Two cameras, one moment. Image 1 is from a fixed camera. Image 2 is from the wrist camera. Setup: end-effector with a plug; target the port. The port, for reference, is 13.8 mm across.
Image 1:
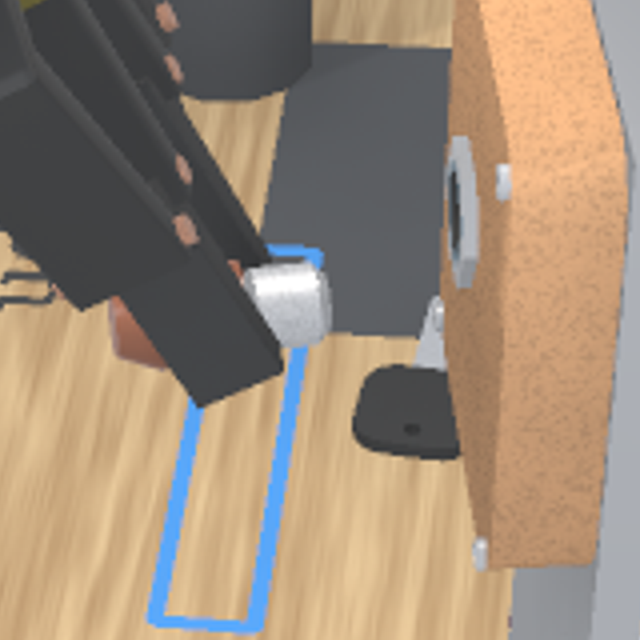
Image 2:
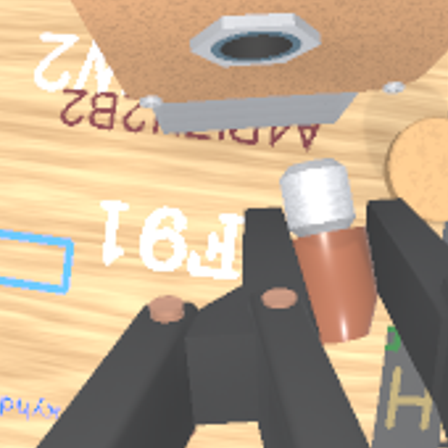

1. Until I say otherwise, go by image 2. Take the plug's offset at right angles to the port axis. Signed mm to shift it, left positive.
8.4 mm

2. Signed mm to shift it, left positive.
8.4 mm

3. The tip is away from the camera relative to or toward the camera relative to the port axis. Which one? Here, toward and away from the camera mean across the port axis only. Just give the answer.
away

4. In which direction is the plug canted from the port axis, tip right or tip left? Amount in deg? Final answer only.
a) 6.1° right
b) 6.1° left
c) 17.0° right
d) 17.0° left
b

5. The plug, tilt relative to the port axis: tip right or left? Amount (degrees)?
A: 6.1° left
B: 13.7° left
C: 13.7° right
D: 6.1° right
A
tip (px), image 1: (325, 302)
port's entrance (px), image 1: (454, 212)
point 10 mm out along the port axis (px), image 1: (392, 215)
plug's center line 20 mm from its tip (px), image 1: (203, 314)
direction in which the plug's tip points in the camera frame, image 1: [0.99, -0.11, 0.06]
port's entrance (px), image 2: (256, 47)
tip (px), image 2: (310, 164)
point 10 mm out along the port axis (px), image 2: (260, 98)
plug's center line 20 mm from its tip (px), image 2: (329, 264)
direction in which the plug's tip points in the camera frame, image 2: [-0.17, -0.98, 0.14]
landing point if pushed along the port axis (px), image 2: (300, 60)
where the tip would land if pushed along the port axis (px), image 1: (458, 296)

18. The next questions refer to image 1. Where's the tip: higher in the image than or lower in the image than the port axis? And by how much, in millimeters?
13.4 mm lower
